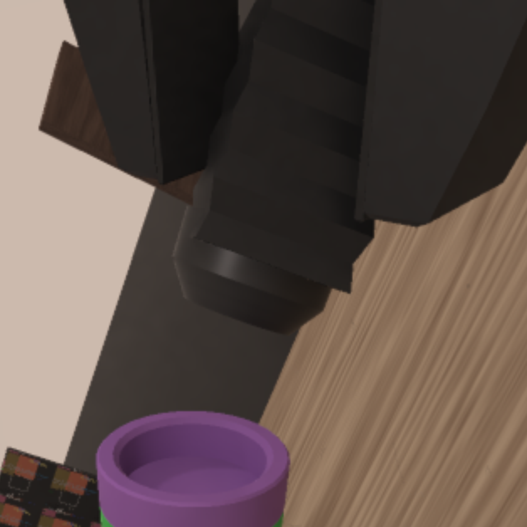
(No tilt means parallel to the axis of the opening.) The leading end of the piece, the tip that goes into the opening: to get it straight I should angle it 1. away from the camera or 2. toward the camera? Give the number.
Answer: 1
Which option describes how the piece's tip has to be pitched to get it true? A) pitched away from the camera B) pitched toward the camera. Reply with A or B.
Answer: A
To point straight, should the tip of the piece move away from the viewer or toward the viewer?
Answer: away
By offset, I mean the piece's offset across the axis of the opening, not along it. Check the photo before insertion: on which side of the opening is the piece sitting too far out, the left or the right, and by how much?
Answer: The right, 5 mm
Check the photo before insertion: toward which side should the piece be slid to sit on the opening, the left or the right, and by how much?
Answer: The left, 5 mm
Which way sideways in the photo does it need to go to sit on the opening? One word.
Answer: left
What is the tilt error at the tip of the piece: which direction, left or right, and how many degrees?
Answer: Left, 17°
